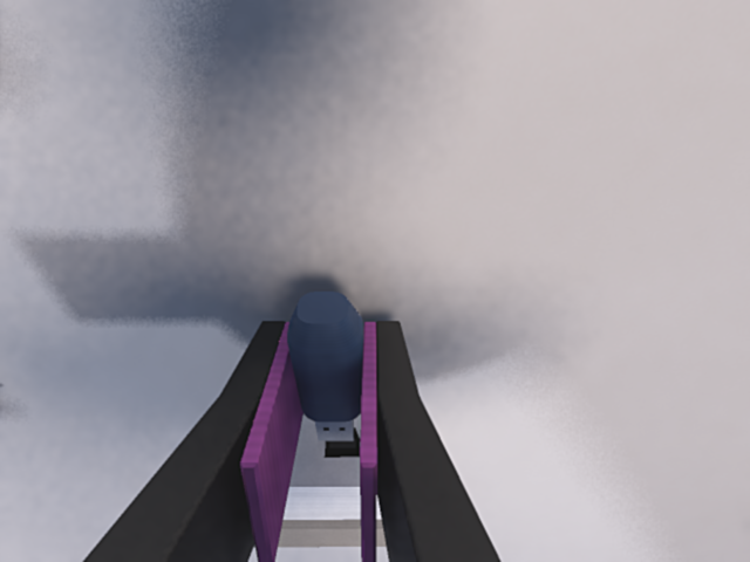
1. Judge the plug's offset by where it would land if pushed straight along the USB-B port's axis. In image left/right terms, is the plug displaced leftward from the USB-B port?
Yes
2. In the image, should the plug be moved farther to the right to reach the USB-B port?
Yes
